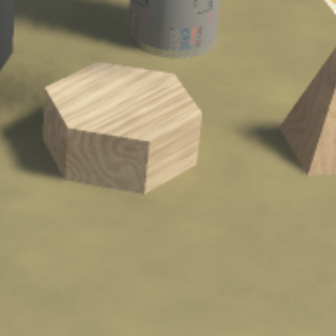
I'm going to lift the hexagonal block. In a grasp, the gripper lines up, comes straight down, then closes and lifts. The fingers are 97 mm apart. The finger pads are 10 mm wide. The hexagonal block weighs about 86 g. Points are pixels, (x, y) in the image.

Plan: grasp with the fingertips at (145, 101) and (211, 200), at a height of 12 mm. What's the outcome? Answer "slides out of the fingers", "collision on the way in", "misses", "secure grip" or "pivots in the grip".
collision on the way in
